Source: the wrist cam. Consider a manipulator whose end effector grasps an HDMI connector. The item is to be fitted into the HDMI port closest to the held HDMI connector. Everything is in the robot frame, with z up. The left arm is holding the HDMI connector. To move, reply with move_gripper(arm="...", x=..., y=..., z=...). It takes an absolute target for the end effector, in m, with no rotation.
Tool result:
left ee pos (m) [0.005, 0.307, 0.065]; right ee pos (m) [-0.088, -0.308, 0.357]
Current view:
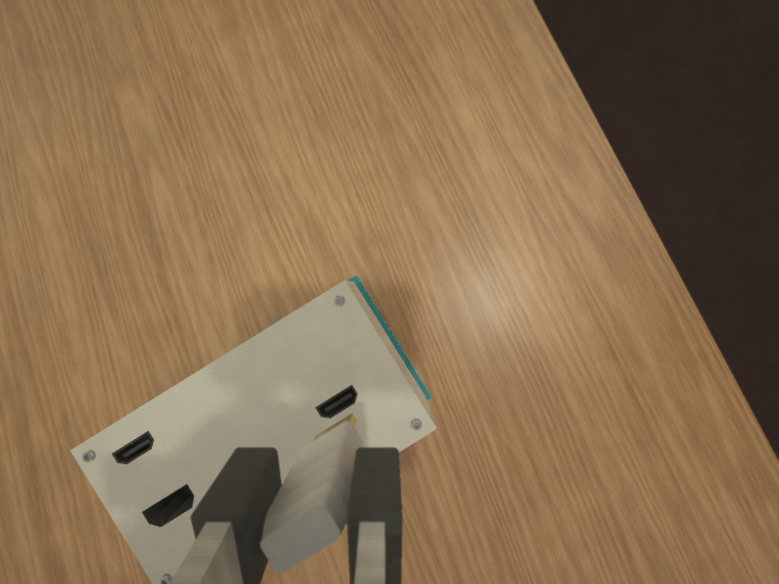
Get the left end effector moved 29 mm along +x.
move_gripper(arm="left", x=0.034, y=0.307, z=0.065)
